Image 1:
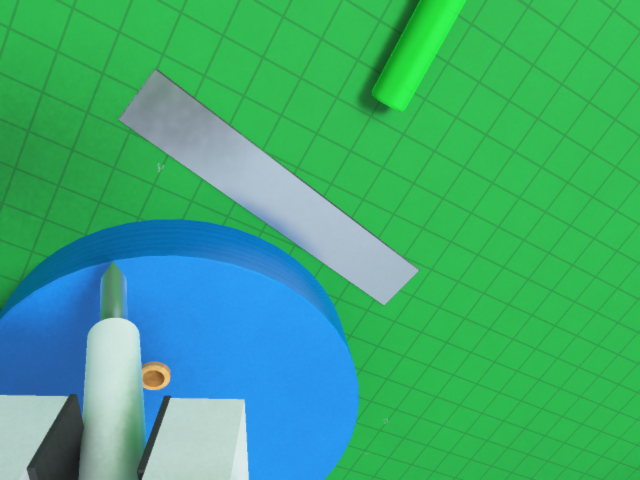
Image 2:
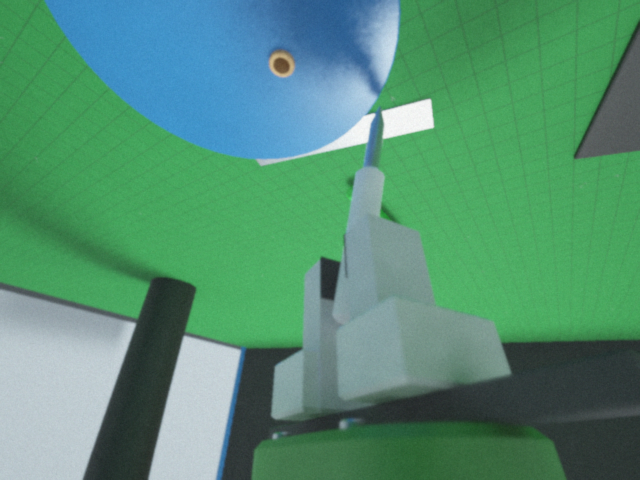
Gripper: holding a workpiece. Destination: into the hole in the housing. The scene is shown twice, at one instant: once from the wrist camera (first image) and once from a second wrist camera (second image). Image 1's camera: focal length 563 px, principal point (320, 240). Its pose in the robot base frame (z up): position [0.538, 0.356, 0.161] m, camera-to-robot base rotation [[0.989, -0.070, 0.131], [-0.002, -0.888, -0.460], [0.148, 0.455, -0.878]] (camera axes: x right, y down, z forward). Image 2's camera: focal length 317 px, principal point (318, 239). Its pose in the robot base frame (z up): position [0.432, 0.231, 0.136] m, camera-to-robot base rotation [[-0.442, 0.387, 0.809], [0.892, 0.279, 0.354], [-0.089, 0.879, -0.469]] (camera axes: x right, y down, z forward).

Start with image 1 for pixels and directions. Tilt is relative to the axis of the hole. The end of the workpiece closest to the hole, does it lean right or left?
It leans left.
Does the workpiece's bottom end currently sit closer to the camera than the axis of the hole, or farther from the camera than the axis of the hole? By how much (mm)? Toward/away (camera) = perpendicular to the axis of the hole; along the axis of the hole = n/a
closer, 37.0 mm
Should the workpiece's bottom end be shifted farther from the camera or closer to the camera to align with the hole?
farther
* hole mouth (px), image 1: (153, 378)
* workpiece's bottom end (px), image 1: (113, 263)
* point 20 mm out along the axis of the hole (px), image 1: (145, 429)
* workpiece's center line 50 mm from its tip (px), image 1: (113, 395)
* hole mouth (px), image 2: (281, 65)
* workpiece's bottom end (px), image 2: (380, 106)
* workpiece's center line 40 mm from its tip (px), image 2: (367, 194)
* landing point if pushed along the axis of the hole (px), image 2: (380, 104)
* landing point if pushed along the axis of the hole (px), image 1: (114, 260)
